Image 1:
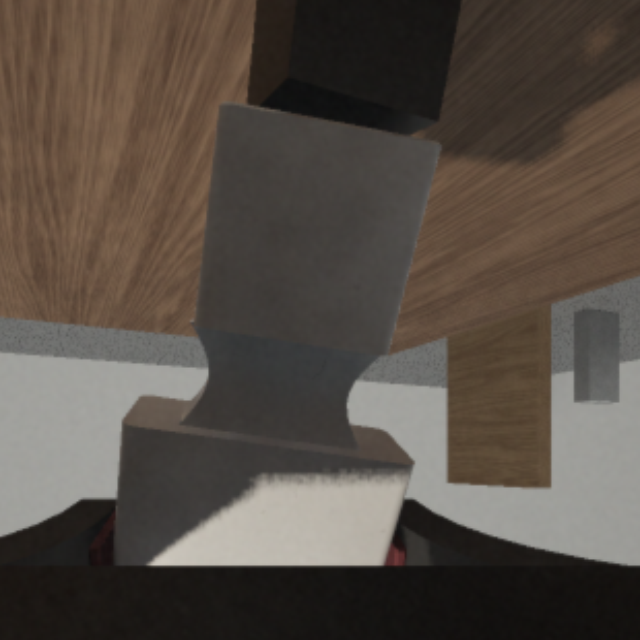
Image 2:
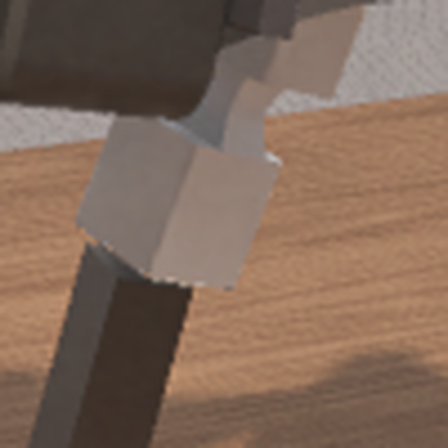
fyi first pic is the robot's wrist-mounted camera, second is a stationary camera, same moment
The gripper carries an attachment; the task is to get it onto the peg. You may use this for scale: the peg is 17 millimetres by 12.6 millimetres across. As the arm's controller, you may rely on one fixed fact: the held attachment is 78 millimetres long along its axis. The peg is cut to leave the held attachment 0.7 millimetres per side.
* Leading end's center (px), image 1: (319, 142)
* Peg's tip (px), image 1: (336, 121)
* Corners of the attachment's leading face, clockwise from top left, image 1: (218, 98), (446, 142), (391, 174), (223, 143)
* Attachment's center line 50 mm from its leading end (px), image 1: (249, 532)
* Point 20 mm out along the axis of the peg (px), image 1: (309, 311)
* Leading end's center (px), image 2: (153, 257)
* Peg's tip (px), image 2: (139, 266)
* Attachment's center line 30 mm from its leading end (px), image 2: (223, 73)
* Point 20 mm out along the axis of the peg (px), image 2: (175, 140)
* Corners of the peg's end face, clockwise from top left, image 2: (85, 242), (160, 254), (194, 290), (116, 278)
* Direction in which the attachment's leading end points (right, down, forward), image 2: [-0.35, 0.93, -0.03]
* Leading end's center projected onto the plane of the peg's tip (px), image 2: (149, 269)
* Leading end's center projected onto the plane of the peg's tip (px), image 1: (322, 122)
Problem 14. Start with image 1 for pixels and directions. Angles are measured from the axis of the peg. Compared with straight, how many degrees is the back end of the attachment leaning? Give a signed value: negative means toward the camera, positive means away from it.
+4°
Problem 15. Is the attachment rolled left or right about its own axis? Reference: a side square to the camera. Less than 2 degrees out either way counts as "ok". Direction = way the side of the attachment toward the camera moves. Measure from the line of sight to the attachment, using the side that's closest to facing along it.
Right
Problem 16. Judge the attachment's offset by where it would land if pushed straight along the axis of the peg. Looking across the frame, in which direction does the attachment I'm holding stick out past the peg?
To the left.
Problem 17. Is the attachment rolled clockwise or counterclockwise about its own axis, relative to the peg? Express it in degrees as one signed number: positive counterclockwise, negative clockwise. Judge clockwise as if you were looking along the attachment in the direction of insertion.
+17
